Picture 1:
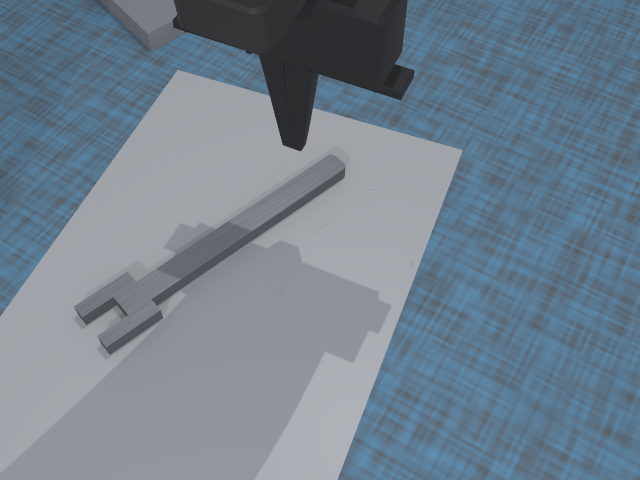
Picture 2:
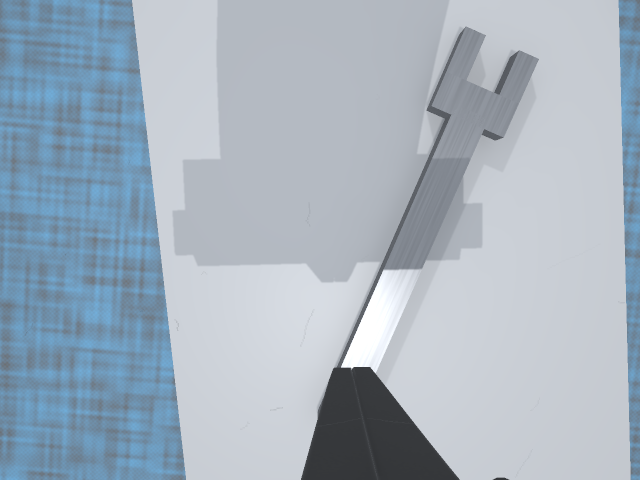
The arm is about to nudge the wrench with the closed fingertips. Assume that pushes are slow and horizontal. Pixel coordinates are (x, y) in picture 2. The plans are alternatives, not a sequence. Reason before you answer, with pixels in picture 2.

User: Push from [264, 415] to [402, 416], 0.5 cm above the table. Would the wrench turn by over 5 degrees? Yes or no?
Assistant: Center of mass: [419, 226]
Looking along the push, its line passes 9.6 cm right of the center of mass.
Pushing on the right turns it counterclockwise.
Answer: Yes

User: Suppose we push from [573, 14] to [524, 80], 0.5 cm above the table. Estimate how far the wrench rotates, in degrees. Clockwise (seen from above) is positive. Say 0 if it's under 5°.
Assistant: Center of mass: [419, 226]
Looking along the push, its line passes 0.1 cm right of the center of mass.
That leaves almost no lever to turn it.
Answer: 0
